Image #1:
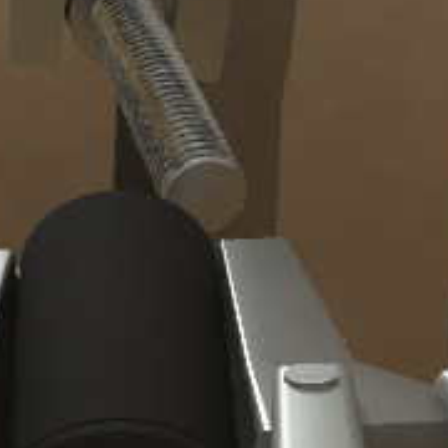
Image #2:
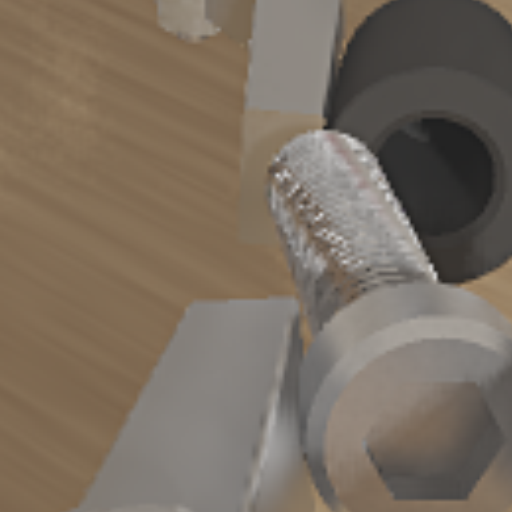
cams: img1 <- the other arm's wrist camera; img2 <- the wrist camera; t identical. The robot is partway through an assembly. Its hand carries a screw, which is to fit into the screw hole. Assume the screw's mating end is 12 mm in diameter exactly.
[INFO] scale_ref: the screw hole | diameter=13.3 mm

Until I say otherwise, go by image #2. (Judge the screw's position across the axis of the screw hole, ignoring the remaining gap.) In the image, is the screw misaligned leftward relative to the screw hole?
Yes
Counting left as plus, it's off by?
12 mm
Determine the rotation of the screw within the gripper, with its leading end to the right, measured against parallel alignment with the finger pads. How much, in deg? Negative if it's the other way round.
-10
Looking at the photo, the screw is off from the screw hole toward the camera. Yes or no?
Yes
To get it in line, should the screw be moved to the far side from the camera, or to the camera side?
To the far side from the camera, 2 mm.
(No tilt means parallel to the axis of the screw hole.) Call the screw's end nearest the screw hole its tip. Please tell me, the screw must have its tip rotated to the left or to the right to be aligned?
To the right.
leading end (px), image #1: x=205, y=197
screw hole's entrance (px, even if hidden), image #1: x=118, y=271
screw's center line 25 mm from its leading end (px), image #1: x=164, y=106
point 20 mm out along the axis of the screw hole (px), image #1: x=118, y=185
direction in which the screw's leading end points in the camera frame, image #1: [0.20, 0.52, -0.83]
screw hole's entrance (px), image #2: x=433, y=180
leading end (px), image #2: x=321, y=184
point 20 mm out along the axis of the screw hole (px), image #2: x=432, y=238
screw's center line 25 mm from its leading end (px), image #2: x=357, y=265
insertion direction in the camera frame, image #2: [-0.02, -0.30, 0.96]
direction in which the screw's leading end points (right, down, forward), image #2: [-0.20, -0.30, 0.93]
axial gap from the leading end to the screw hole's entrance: 13 mm
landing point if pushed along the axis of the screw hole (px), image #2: x=328, y=150
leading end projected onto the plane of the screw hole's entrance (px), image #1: x=210, y=253
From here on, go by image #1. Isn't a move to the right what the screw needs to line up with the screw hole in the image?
No
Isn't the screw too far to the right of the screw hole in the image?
Yes
